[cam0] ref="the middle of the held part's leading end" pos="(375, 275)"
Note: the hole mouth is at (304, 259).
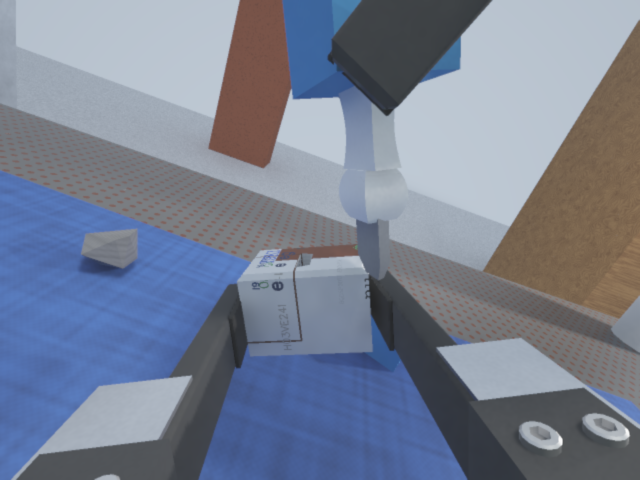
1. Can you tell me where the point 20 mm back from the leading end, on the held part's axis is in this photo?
(371, 199)

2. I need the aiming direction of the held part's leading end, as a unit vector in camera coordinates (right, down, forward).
[0.09, 0.96, 0.27]

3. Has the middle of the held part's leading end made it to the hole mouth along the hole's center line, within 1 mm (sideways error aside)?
yes

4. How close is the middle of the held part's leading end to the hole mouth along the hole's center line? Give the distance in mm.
0 mm

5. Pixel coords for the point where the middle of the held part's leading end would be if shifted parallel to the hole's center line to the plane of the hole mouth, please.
(375, 276)

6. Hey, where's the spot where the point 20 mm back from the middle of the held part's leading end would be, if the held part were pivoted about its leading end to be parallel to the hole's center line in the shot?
(371, 199)

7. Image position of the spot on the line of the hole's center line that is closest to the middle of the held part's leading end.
(304, 259)

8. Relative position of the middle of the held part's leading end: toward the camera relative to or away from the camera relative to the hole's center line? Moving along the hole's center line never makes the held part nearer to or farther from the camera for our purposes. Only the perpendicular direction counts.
toward

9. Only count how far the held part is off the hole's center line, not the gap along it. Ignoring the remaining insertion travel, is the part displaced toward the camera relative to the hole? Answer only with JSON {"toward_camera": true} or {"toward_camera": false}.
{"toward_camera": true}

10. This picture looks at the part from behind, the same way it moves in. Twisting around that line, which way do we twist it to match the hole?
Clockwise.

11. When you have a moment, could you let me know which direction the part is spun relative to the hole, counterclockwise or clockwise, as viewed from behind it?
Counterclockwise
